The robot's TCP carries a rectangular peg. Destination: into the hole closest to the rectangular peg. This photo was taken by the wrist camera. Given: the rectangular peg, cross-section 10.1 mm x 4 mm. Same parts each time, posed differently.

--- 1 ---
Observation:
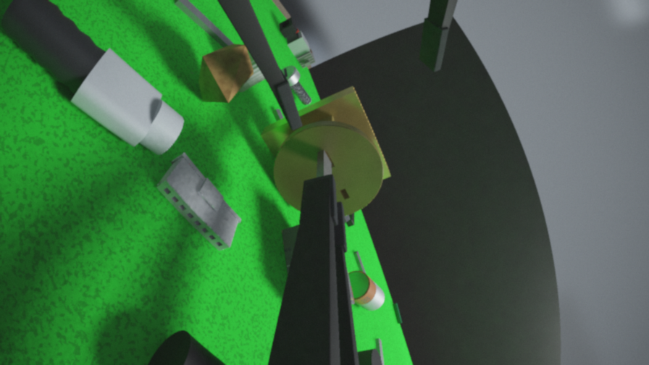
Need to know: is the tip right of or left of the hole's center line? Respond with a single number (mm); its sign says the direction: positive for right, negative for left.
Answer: -1
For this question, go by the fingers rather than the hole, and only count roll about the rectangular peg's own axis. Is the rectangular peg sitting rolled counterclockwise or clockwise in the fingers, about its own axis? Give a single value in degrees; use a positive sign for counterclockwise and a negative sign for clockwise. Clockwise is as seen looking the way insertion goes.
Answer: 10
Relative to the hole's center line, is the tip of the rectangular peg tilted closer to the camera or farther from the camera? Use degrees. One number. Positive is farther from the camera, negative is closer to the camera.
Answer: 0
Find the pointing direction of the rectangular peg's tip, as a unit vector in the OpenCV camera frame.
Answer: [0.00, -0.56, 0.83]

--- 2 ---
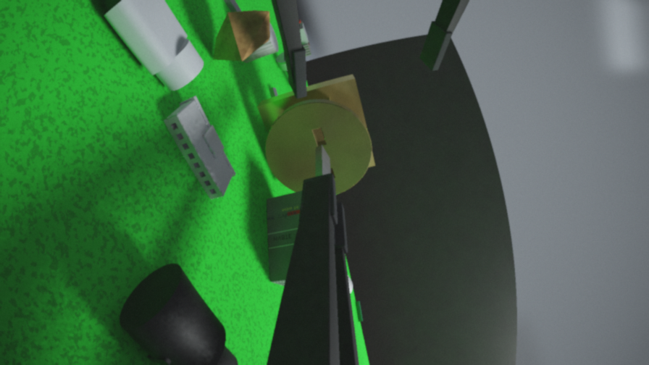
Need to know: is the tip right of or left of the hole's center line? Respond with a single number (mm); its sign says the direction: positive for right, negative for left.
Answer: 2
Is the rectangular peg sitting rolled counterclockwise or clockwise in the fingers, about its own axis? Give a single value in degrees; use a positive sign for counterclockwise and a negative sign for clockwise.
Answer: 11
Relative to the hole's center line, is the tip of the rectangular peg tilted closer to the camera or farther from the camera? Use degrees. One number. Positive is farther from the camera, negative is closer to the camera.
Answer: -4
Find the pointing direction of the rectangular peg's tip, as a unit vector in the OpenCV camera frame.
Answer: [-0.02, -0.61, 0.79]

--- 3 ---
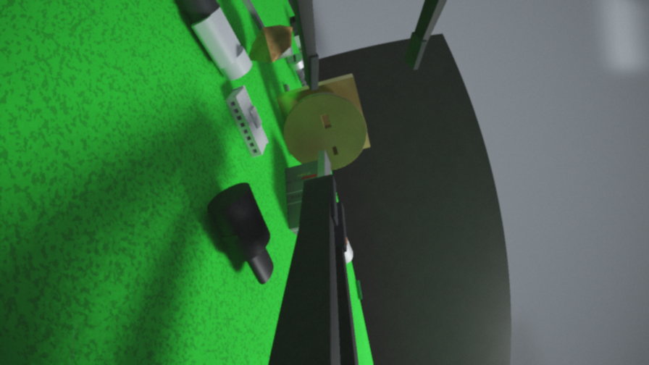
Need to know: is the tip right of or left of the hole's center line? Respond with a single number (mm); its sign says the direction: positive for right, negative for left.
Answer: -1
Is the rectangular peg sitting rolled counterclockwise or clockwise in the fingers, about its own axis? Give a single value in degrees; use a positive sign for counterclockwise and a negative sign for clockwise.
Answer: 4
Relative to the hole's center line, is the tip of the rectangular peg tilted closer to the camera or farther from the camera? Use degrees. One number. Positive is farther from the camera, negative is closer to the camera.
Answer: 0
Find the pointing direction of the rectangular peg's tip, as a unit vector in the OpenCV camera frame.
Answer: [0.00, -0.56, 0.83]

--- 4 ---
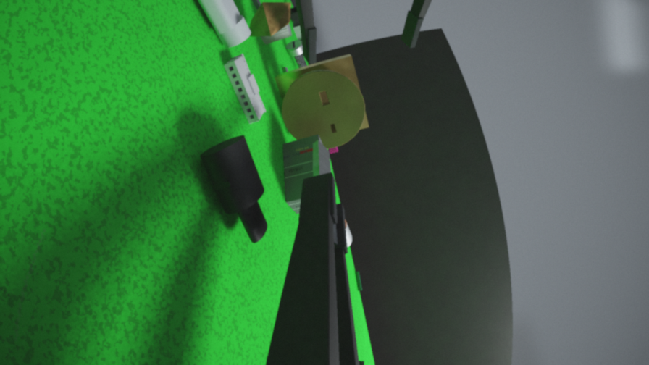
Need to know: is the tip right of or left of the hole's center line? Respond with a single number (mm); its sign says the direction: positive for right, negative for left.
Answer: -2
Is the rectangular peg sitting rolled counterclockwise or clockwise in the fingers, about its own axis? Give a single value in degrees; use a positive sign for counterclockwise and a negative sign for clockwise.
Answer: 22
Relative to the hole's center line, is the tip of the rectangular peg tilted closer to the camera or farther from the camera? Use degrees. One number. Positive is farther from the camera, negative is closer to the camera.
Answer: -8
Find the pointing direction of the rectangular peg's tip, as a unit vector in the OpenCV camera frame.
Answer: [-0.04, -0.67, 0.74]

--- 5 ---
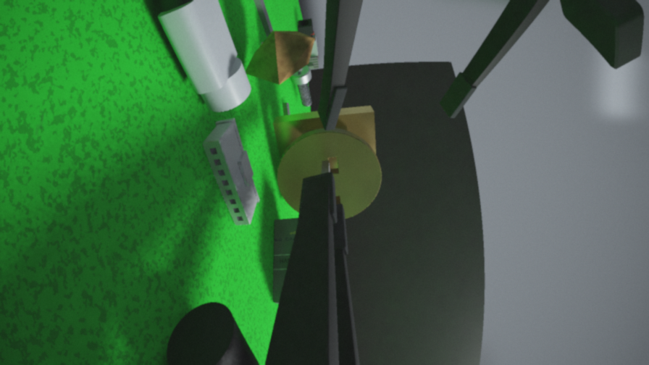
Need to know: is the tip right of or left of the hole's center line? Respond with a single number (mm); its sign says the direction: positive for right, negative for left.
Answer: -4
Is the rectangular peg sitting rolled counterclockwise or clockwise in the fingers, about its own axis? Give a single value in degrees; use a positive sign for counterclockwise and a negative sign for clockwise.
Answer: -9
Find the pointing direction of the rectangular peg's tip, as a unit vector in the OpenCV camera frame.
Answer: [0.02, -0.43, 0.90]

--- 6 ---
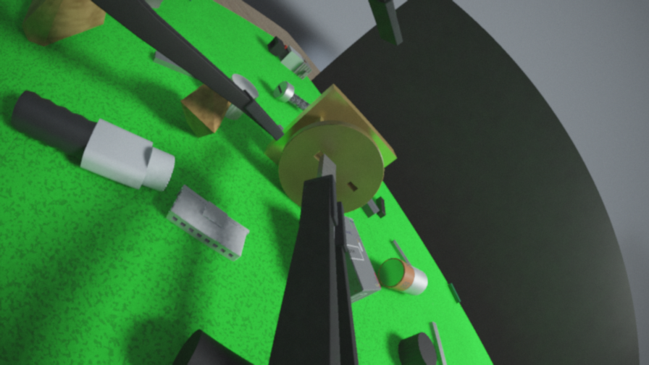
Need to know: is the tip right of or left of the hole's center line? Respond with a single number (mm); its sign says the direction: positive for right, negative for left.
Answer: 2
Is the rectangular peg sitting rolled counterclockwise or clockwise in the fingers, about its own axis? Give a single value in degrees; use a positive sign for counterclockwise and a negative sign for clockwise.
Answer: 28
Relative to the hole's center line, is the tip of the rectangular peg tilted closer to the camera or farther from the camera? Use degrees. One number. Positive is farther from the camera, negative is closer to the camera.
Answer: 2
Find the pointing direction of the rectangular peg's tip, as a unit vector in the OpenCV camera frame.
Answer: [0.05, -0.52, 0.85]

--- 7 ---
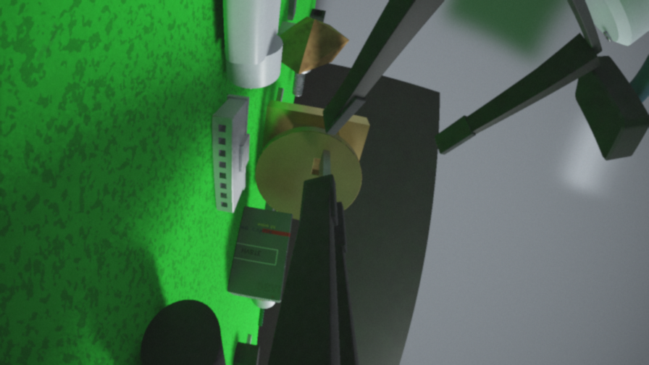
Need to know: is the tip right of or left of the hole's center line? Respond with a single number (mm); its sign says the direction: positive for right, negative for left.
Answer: 4
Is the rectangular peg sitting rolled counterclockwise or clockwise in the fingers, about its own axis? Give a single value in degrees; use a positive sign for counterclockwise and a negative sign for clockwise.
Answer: -30
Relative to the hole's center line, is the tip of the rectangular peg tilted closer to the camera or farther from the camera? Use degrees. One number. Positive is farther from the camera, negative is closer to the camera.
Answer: 0
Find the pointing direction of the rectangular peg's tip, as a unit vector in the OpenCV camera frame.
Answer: [0.00, -0.56, 0.83]
